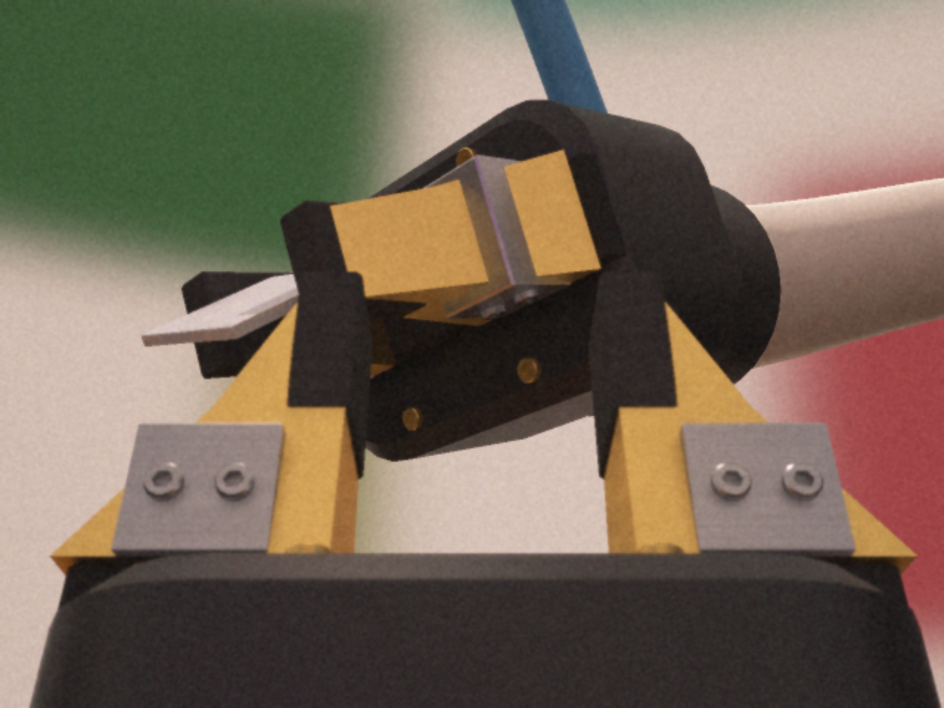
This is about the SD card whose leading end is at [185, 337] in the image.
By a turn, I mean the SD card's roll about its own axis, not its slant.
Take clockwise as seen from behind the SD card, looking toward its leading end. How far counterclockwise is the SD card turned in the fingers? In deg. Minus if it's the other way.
+16
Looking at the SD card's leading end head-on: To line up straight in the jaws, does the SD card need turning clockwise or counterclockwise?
Counterclockwise
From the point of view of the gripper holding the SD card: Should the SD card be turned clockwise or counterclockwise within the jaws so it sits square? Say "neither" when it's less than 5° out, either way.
Clockwise
